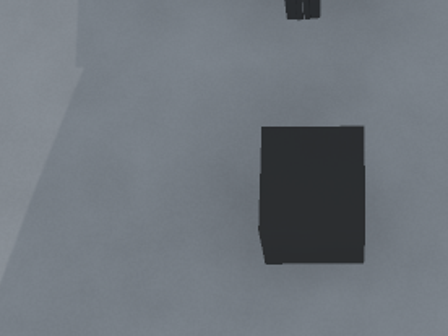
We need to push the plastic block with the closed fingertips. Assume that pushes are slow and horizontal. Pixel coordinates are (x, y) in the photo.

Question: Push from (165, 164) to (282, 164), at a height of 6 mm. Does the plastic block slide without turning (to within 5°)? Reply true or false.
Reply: false
